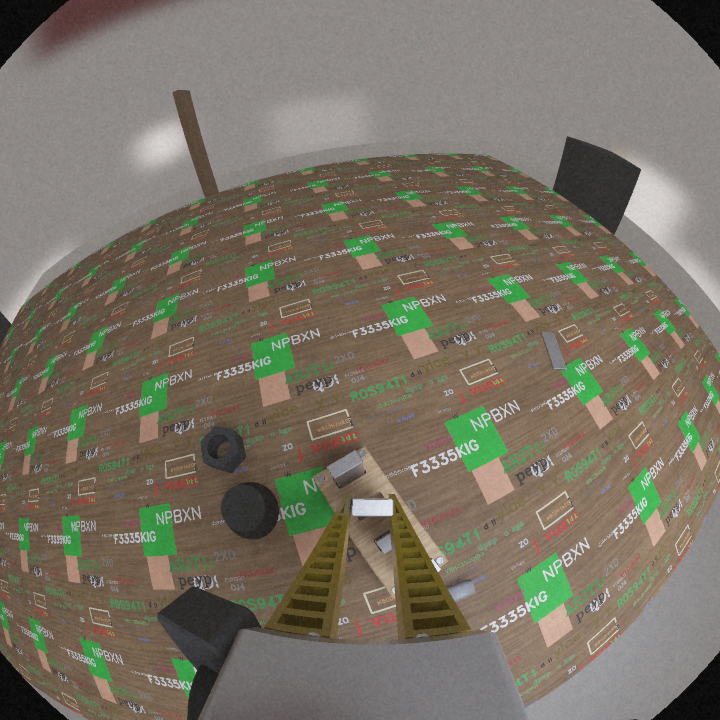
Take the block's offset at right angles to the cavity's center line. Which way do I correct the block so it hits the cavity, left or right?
right
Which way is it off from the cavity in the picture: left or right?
Left
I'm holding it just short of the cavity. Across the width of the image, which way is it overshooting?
To the left.
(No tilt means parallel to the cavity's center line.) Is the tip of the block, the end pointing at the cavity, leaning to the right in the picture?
No
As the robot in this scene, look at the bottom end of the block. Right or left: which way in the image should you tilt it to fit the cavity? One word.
right
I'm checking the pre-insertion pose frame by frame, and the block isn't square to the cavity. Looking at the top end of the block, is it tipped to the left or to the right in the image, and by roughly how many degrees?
To the right, about 4°
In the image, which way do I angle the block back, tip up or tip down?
Tip down
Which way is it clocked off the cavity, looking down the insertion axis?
Clockwise
